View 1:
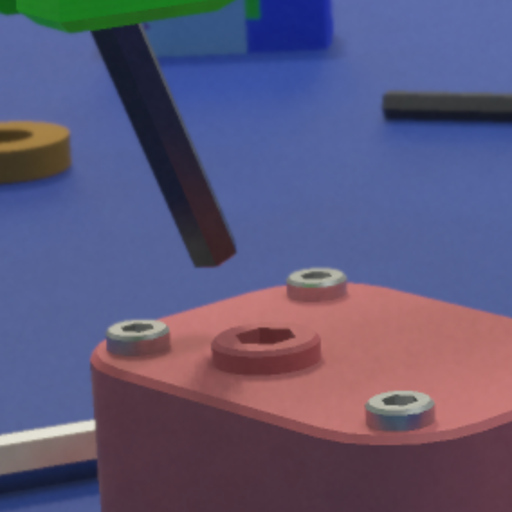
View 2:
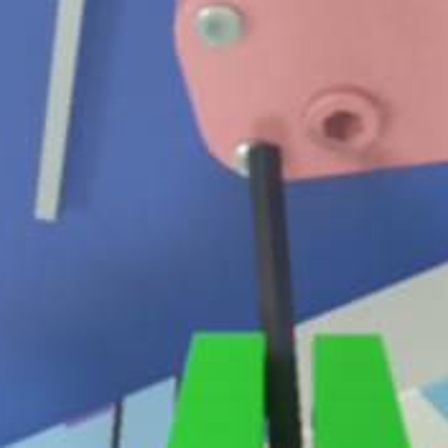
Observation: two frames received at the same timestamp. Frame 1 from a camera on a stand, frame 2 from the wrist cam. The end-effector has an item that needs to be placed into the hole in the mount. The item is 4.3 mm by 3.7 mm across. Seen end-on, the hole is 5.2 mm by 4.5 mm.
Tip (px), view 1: (216, 256)
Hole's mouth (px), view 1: (265, 336)
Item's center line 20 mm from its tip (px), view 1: (127, 54)
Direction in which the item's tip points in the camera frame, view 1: [0.29, 0.80, 0.53]
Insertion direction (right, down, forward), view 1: [0.03, 0.96, 0.27]
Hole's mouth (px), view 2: (343, 125)
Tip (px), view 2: (263, 148)
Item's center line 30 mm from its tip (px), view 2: (283, 414)
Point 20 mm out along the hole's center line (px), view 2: (348, 256)
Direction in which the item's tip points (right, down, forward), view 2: [-0.07, -0.94, 0.33]
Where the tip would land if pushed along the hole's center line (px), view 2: (264, 119)
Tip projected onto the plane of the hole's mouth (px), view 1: (219, 311)
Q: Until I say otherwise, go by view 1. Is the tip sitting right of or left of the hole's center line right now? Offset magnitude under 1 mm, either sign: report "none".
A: Left
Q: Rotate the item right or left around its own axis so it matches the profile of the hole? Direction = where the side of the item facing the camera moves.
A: Right
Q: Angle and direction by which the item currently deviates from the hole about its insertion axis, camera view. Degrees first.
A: 9.8° clockwise
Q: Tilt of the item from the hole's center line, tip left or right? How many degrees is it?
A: Right, 17.4°
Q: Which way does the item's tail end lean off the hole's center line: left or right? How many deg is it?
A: Left, 17.4°
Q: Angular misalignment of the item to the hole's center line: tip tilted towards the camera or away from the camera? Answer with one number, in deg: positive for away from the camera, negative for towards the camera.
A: 15.7
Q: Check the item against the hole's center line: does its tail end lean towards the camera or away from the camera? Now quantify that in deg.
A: Towards, 15.7°
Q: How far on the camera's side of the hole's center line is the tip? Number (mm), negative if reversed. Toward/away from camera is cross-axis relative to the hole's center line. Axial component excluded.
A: -8.2
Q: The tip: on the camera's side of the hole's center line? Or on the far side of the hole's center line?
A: Far side
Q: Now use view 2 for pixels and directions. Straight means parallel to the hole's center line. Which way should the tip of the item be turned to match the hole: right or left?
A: Right
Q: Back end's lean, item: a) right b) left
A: a
